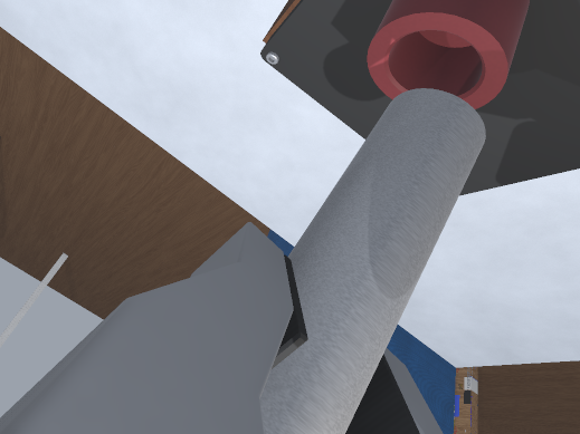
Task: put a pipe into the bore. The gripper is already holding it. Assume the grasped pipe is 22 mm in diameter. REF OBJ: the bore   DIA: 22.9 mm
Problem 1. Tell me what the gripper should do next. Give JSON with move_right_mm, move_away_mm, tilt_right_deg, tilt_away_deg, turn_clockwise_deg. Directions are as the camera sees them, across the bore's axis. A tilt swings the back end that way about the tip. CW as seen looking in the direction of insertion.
{"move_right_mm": -5.2, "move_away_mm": 2.8, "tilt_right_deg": 6, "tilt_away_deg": 5, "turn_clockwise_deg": 0}
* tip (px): (432, 127)
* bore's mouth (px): (431, 69)
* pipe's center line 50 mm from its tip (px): (327, 311)
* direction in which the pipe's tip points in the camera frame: [0.57, -0.70, 0.44]
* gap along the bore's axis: 20.3 mm
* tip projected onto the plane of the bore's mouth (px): (456, 66)
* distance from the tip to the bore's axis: 5.9 mm
